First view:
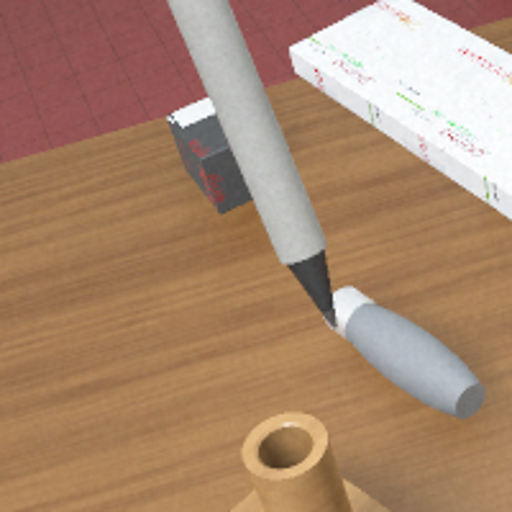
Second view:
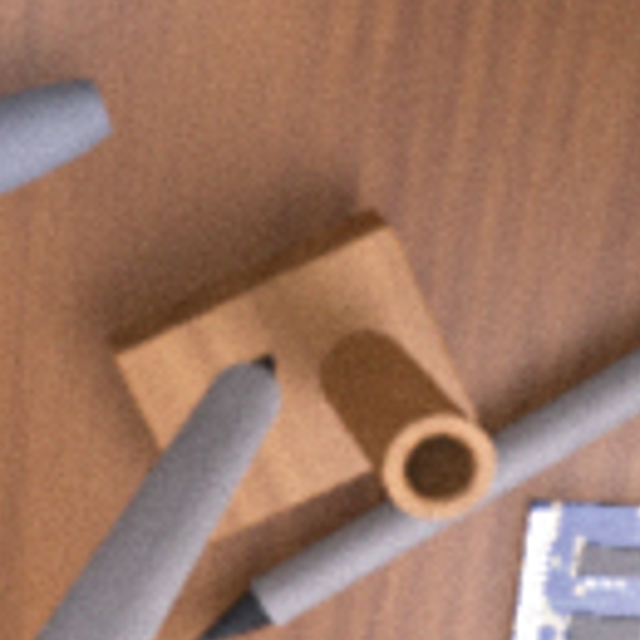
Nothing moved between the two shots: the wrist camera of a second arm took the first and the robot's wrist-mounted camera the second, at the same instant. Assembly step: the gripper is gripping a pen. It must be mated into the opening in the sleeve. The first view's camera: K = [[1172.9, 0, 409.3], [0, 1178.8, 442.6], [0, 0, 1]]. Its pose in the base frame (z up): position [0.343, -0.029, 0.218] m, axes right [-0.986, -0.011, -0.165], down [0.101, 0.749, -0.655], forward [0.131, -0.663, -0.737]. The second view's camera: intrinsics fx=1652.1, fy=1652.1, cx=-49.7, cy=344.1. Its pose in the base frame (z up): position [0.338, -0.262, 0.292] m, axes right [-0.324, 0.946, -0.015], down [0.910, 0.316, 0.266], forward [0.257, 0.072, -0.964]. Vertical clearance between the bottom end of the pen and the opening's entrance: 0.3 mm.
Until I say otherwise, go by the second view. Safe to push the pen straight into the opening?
Not yet. Swing the pen's back end 21° right and 5° up in the image, pivoting on its leading end. Move the pen 26 mm right and 17 mm down in the image. Then push it straight in.
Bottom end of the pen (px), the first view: (335, 327)
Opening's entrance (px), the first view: (284, 445)
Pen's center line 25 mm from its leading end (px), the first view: (286, 211)
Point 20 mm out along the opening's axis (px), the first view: (256, 368)
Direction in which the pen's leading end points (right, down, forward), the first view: [0.34, 0.82, 0.45]
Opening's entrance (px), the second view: (440, 468)
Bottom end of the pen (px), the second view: (270, 356)
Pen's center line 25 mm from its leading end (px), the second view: (231, 419)
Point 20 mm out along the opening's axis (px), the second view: (480, 518)
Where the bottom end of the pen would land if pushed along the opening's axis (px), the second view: (270, 355)
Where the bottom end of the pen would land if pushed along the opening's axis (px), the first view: (335, 328)
